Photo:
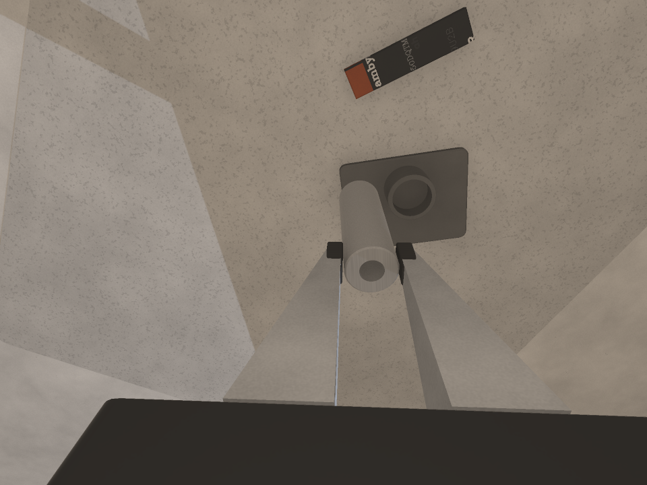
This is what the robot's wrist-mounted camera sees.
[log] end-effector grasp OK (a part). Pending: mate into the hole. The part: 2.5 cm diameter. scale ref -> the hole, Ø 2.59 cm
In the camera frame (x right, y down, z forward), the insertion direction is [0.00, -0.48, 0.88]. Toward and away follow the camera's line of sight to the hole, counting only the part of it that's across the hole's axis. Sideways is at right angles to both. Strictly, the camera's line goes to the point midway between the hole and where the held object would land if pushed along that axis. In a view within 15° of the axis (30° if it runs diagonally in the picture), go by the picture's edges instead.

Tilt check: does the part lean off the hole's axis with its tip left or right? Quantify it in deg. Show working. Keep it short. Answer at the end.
Tip at (358, 199)
50 mm back along its center line: (365, 237)
If it were straight, that would be at (366, 235)
The difference has a component of 1.4 px left
At about 1.93 px/mm, that's 1.4 / 1.93 = 0.7 mm
Its back end leans asin(0.7 / 50) = 1° that way, so its tip points right
Final answer: 1 degree right

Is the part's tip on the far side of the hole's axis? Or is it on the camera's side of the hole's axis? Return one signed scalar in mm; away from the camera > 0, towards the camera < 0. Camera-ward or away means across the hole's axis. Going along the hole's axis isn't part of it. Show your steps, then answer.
Tip at (358, 199), hole at (412, 198)
Gap along the axis ≈ 8.7 mm
Pushed straight in, it lands at (357, 194)
Its miss has a component of 23.6 px towards the camera
Scale that way ≈ 1.4 px/mm
Offset = 23.6 / 1.4 = 16.9 mm
Final answer: -16.9
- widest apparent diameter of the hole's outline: 41 px
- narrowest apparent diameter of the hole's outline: 35 px
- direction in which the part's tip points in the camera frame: [0.01, -0.50, 0.87]
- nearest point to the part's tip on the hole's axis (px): (414, 203)
